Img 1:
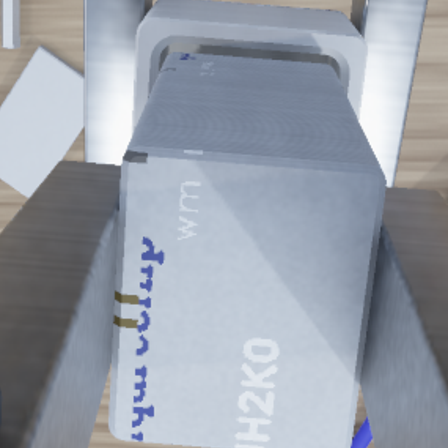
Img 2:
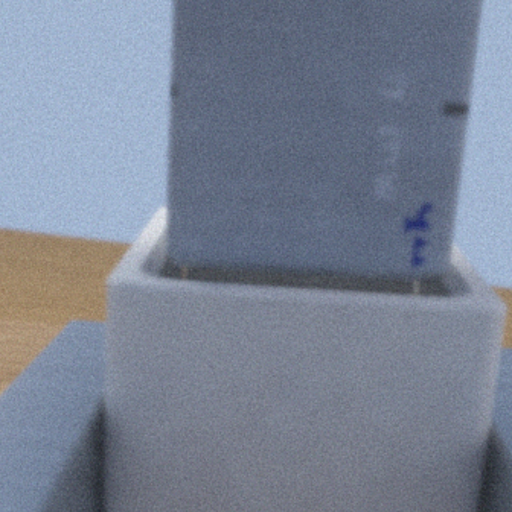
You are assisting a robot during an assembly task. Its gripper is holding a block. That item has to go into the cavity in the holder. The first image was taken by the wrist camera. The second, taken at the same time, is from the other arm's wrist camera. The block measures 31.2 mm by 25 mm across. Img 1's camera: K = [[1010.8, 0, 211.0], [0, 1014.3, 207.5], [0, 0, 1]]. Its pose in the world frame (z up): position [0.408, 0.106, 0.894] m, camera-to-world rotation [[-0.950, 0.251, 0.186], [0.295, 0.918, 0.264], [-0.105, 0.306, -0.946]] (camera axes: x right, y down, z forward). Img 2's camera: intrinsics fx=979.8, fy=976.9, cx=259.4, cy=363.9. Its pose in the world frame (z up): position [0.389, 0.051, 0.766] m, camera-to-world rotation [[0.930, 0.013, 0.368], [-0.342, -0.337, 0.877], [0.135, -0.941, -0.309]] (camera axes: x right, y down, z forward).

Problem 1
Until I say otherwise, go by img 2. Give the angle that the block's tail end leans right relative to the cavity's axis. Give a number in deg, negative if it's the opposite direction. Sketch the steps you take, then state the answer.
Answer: Tip at x=303, y=240
20 mm back along its center line: x=319, y=33
If it were straight, that would be at x=319, y=33
The difference has a component of 0.0 px right
At about 10.55 px/mm, that's 0.0 / 10.55 = 0.0 mm
Its tail end leans asin(0.0 / 20) = 0° that way
=> 0

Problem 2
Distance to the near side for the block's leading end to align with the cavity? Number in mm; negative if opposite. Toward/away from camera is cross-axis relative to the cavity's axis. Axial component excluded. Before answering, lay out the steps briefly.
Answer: Img 2: tip at x=303, y=240, cavity at x=302, y=246
Img 1: tip at x=241, y=160, cavity at x=241, y=159
Let g be the gap along the axis, d the offset away from img 2's camera, and s the offset to the right in img 2
s ≈ 0.0 mm
In img 2 it looks 0.6 mm out along the axis: 0.98 g + 0.2 d = 0.6
In img 1 it looks 0.2 mm out along the axis: 0.26 g + 0.96 d - 0.11 s = 0.2
Solving: g = 0.6 mm, d = 0.0 mm
=> 0.0

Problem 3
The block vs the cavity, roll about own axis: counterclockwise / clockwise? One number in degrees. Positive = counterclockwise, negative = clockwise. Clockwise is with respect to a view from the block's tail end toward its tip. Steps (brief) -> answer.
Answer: Across its tip, its midline runs from x=187, y=233 to x=419, y=248
Matched to the cavity, that would run from x=187, y=233 to x=419, y=248
So it's rolled about 0°
=> 0
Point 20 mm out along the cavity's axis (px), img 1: x=241, y=199
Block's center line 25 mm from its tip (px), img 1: x=241, y=212
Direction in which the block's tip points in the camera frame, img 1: [0.03, -0.31, 0.95]
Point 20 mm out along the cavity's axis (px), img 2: x=318, y=40
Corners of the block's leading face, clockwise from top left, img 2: x=199, y=209, x=402, y=222, x=441, y=282, x=171, y=265
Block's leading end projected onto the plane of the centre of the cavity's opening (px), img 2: x=302, y=246
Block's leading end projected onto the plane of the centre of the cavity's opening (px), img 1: x=241, y=159
